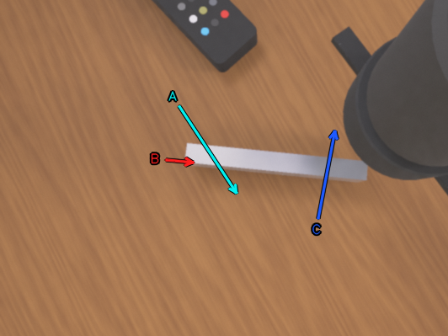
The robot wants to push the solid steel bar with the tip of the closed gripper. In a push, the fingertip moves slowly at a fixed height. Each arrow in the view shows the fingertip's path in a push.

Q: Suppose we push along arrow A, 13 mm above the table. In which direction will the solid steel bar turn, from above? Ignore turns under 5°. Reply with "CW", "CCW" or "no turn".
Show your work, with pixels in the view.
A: The push goes from (179, 106) to (236, 192).
In the view, it goes mostly down.
The center of mass is at (276, 163).
The push's line passes left of the center of mass.
Pushing down, left of the center of mass, turns it counterclockwise.
Answer: CCW
